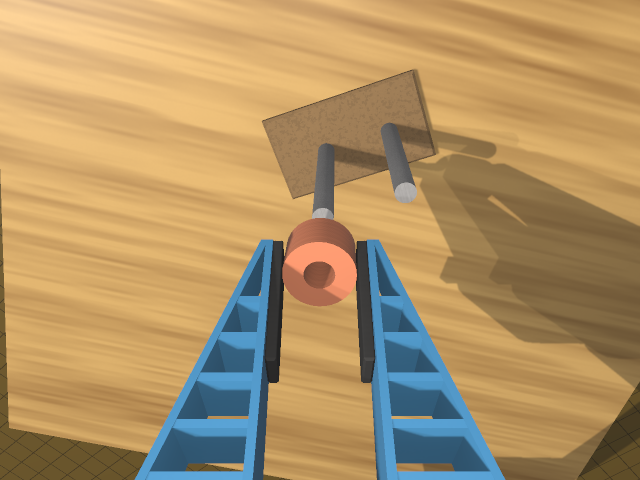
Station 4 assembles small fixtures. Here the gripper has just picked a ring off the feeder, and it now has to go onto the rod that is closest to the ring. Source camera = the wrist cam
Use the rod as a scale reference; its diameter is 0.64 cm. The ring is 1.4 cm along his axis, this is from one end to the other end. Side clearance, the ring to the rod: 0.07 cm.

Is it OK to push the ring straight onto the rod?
Yes. It's lined up and straight, so guide it straight on.

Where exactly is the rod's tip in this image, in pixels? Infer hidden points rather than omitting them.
x=322, y=217

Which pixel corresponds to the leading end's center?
x=321, y=248

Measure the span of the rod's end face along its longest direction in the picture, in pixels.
22 px

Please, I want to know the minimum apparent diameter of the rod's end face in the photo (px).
19 px

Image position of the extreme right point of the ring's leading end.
x=355, y=250

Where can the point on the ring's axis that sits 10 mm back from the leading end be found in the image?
x=319, y=267

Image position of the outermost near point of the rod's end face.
x=323, y=208

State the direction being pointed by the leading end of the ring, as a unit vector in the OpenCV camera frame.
[0.03, -0.46, 0.89]

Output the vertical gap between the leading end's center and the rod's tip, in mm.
19 mm

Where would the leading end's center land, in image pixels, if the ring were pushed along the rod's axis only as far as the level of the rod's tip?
x=322, y=216

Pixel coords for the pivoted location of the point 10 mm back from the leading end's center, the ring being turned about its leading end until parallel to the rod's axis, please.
x=320, y=267
